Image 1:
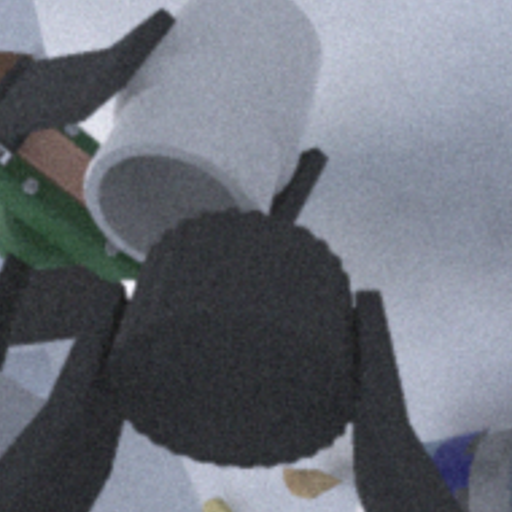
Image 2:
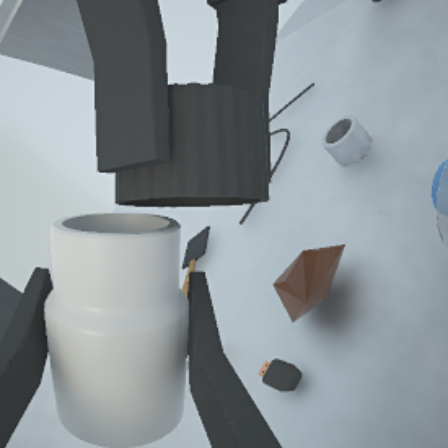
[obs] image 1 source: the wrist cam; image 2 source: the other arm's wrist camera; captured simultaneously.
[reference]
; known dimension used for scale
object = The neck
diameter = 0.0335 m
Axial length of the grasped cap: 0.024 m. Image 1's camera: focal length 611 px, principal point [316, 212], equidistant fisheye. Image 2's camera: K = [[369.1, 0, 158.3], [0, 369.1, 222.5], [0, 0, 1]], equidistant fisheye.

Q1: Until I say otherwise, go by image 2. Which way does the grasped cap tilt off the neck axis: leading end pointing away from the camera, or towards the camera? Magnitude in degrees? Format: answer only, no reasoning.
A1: towards, 11 degrees
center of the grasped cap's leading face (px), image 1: [244, 297]
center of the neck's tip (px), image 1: [169, 215]
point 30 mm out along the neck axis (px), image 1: [111, 358]
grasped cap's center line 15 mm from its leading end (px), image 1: [235, 358]
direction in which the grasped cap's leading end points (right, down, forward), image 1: [0.01, -0.57, 0.82]
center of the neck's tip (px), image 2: [115, 221]
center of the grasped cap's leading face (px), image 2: [192, 202]
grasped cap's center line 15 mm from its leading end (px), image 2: [190, 145]
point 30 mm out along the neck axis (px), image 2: [116, 104]
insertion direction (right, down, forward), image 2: [-0.01, 0.98, 0.18]
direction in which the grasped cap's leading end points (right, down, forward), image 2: [0.02, 1.00, -0.02]
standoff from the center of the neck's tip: 5.2 mm
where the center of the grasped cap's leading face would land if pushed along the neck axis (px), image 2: [191, 222]
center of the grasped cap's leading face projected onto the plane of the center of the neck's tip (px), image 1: [250, 275]
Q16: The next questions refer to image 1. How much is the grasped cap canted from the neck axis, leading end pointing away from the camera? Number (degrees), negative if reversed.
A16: 11
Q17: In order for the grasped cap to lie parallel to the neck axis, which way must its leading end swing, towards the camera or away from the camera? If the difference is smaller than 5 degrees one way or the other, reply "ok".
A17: towards
